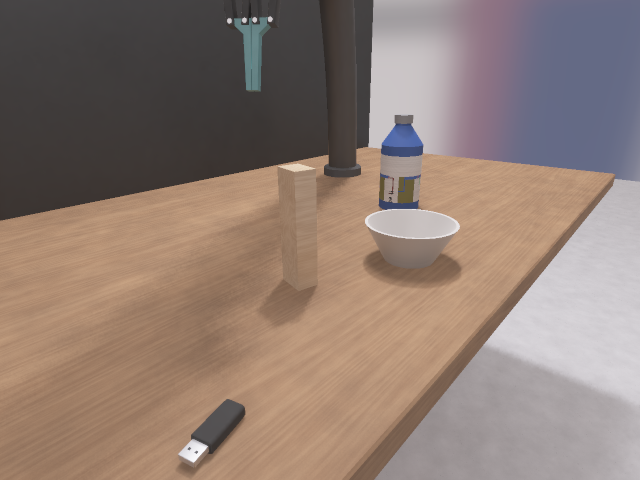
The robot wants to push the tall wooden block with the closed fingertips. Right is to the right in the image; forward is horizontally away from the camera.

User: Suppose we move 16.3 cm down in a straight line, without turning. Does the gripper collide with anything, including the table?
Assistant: No.
